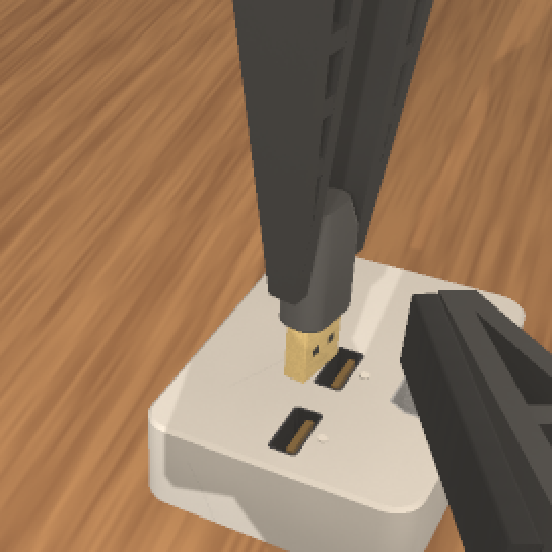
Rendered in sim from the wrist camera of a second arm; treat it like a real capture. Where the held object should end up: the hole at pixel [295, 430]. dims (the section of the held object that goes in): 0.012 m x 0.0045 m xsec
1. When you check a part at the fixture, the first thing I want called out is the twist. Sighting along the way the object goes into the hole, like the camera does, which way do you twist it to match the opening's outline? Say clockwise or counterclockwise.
counterclockwise
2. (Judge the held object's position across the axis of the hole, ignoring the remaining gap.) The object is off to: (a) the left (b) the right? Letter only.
b
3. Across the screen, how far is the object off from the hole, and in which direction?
2 mm to the right
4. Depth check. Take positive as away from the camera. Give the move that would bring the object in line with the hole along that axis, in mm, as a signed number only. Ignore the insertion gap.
-8
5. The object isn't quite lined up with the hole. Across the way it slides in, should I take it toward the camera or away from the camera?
toward
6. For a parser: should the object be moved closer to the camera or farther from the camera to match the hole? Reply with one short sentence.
It should be moved closer to the camera.
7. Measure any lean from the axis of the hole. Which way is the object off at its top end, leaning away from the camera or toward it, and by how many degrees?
Away from the camera, 2°
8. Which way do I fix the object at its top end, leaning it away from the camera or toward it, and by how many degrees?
Toward the camera, 2°
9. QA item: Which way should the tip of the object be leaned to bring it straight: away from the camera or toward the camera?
The tip should be leaned 2° away from the camera.
